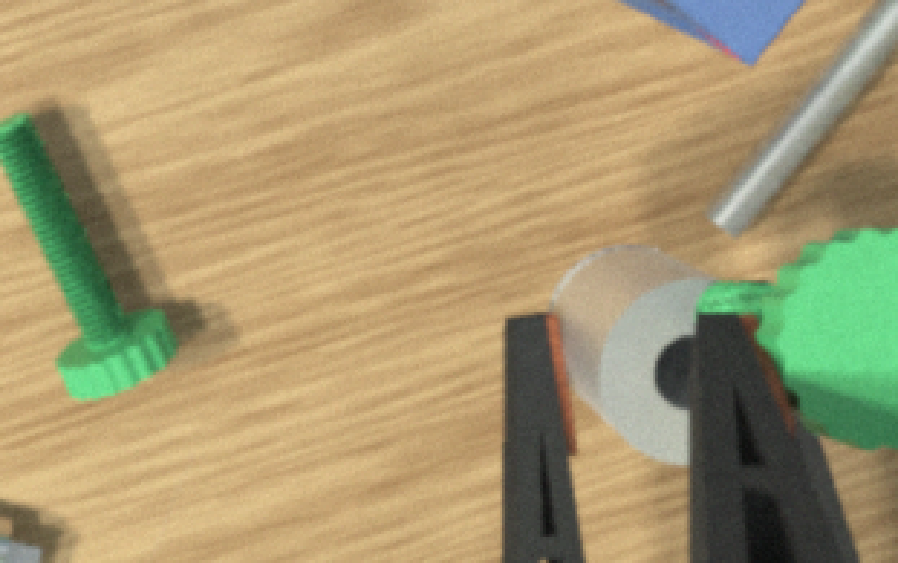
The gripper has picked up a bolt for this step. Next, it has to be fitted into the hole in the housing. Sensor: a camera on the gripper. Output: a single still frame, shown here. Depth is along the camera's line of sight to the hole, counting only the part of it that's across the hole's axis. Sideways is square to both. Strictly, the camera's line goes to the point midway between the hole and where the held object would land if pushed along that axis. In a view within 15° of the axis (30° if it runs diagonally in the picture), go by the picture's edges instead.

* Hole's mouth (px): (692, 372)
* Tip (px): (727, 315)
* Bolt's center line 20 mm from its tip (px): (789, 325)
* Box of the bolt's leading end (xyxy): [693, 280, 761, 350]
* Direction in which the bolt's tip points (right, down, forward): [-0.09, -0.03, 1.00]
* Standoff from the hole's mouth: 3.3 mm
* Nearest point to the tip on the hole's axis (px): (700, 378)
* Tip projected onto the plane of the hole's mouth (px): (718, 310)
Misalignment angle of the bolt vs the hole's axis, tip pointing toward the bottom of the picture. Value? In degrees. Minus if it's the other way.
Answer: 6
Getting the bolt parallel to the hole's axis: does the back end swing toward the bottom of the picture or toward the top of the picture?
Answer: Down
